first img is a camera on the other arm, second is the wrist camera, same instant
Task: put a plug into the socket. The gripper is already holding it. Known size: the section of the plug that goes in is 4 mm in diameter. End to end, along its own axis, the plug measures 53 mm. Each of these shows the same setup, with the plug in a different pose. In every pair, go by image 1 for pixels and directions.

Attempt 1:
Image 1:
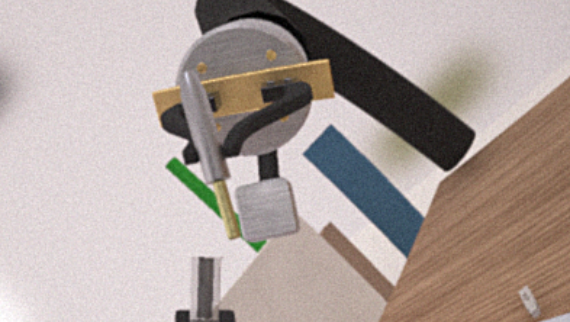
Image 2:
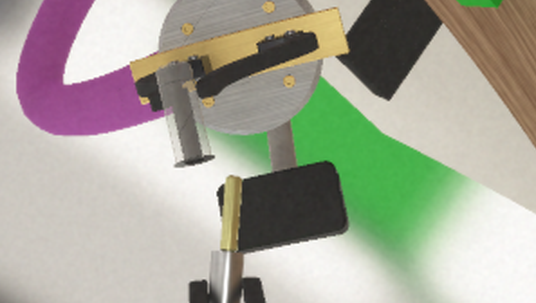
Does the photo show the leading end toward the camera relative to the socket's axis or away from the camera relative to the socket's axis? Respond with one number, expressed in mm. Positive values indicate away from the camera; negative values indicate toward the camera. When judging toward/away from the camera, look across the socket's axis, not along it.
-1.3

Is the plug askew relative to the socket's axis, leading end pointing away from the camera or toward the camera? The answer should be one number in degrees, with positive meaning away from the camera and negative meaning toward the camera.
-3

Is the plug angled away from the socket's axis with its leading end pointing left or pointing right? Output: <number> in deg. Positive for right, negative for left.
+17

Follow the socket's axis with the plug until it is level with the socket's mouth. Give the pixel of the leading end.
(234, 258)

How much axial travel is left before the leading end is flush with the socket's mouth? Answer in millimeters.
5.6 mm

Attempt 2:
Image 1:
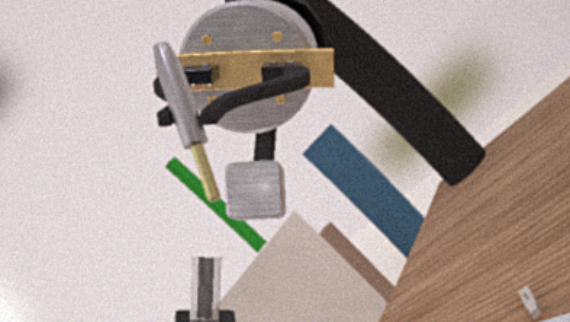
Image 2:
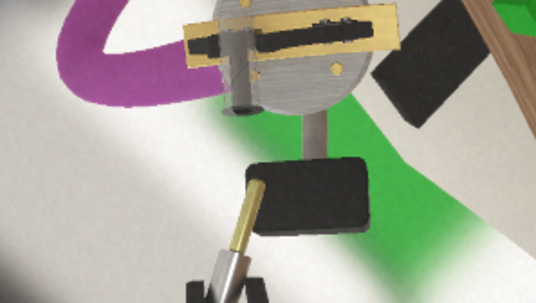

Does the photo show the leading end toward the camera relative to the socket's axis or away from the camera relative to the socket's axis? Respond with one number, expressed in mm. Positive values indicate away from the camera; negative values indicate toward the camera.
-2.1

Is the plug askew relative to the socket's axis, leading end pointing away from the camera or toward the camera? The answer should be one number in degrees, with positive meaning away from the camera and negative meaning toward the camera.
-4

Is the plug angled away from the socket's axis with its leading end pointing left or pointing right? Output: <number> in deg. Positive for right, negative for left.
+20

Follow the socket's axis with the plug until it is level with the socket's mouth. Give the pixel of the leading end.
(213, 257)

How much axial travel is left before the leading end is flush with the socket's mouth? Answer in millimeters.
16.8 mm

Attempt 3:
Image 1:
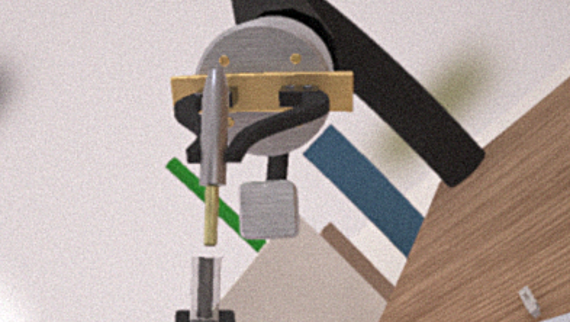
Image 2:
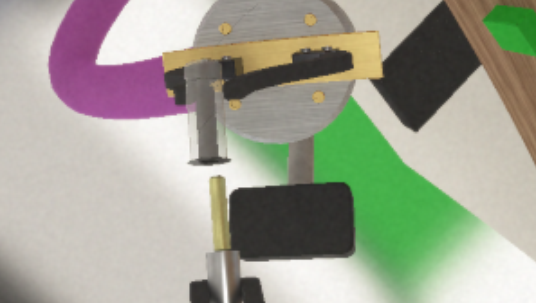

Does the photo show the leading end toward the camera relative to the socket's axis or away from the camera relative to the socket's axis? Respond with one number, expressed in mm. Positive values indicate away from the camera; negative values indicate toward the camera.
-2.8

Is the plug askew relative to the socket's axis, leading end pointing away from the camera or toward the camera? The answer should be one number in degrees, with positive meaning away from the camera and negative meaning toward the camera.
0

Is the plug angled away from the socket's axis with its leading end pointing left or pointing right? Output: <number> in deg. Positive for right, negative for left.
-1

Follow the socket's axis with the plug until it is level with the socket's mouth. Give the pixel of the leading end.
(209, 257)

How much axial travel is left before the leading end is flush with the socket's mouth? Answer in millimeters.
3.2 mm

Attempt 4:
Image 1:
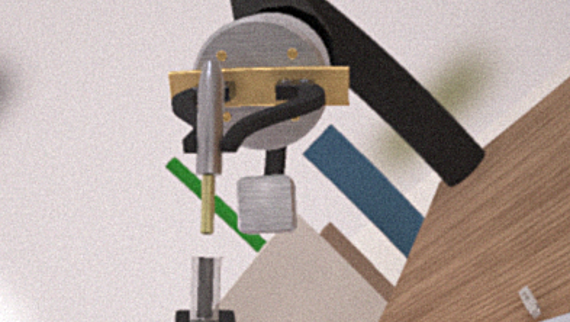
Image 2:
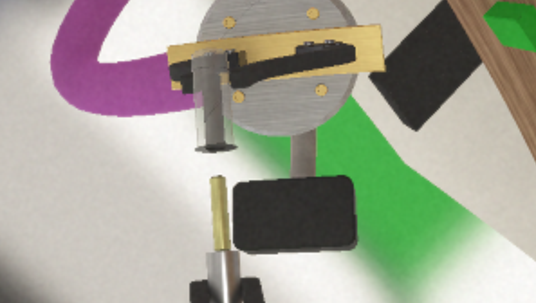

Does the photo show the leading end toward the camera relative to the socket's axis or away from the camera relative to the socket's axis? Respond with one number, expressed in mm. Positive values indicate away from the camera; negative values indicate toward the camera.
-0.2

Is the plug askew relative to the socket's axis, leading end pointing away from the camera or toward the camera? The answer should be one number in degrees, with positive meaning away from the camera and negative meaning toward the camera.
0

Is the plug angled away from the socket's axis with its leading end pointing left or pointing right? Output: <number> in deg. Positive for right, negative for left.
0

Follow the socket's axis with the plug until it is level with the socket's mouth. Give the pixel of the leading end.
(206, 257)

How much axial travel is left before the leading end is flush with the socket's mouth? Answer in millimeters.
6.7 mm

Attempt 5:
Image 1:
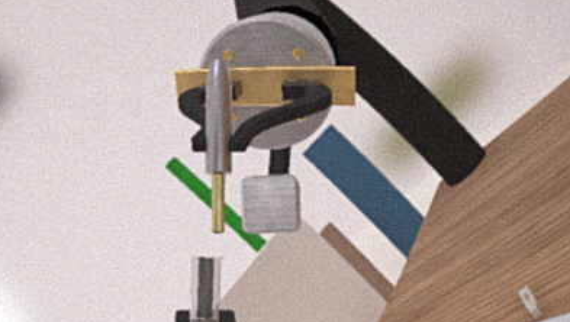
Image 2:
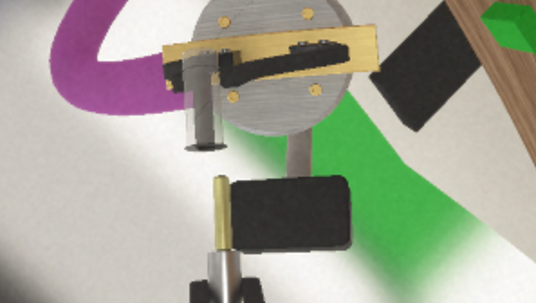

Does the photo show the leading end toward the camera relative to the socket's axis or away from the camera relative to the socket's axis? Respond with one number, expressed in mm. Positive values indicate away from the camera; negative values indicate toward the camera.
-0.4

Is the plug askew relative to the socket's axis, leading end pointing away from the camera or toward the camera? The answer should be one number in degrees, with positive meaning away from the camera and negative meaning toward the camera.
0

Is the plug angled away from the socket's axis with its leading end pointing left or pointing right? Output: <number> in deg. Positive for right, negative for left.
+1

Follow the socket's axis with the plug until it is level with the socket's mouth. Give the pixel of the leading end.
(217, 257)

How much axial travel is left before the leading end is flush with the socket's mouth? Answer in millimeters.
7.2 mm
